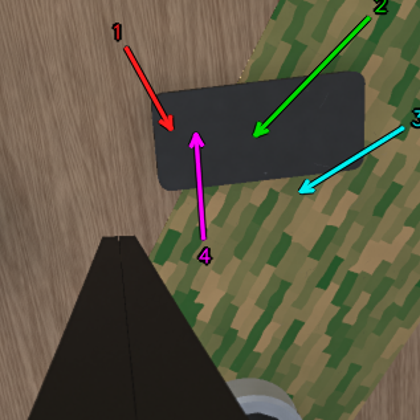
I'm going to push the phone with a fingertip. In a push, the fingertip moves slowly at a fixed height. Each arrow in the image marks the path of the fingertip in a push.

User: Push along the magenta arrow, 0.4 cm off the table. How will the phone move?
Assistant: It slides, and turns clockwise by about 25° (seen from above).
